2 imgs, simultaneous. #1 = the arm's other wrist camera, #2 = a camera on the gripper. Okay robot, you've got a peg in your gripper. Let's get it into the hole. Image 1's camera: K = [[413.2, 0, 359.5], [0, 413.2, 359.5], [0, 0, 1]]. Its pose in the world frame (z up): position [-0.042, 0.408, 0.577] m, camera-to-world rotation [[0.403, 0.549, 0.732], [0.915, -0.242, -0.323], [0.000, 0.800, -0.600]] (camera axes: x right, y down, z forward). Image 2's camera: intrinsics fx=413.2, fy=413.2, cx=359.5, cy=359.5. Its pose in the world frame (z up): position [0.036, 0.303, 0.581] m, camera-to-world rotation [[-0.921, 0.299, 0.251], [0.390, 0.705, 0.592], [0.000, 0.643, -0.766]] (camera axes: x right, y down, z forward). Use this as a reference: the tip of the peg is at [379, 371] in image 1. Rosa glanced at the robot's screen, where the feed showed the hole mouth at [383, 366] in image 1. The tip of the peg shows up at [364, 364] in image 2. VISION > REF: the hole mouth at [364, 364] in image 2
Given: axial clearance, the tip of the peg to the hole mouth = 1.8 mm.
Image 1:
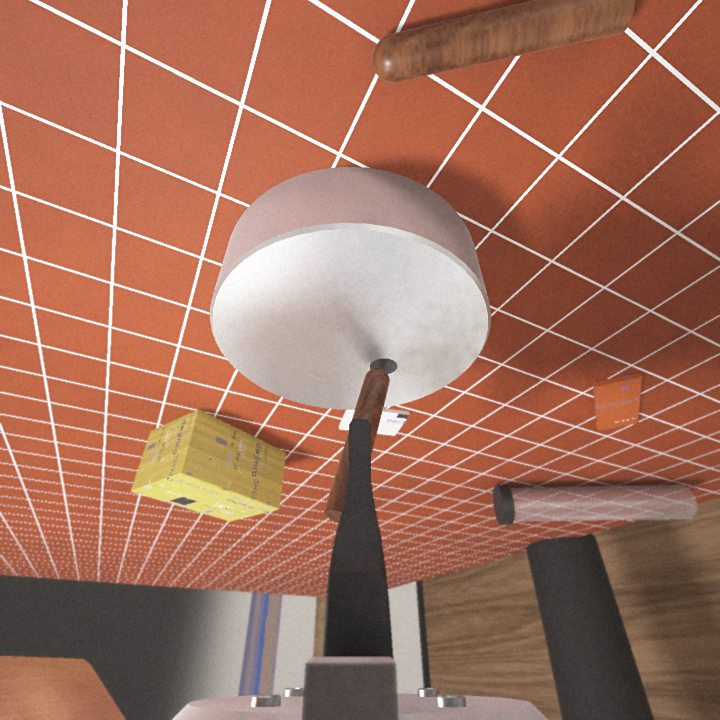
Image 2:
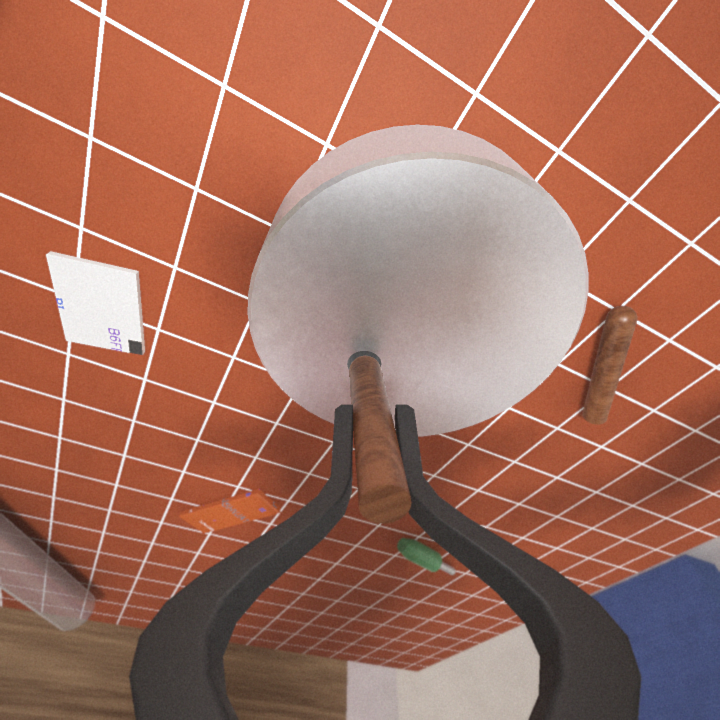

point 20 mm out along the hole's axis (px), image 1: [385, 420]
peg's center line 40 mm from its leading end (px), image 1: [348, 483]
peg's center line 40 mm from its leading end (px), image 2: [379, 465]
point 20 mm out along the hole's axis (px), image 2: [364, 419]
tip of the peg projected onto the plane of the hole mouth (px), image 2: [364, 360]
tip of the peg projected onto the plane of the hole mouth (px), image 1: [379, 366]

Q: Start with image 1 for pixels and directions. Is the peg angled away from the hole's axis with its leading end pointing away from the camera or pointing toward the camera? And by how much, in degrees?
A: away, 4°

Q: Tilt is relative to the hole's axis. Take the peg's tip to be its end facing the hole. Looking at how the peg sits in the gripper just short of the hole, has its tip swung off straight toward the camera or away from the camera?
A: Its tip has swung 4° away from the camera.

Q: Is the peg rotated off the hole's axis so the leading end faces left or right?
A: right

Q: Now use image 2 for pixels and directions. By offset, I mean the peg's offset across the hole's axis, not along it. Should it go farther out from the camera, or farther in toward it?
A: Farther out from the camera, 1.4 mm.

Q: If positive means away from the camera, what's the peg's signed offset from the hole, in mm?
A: -1.4 mm
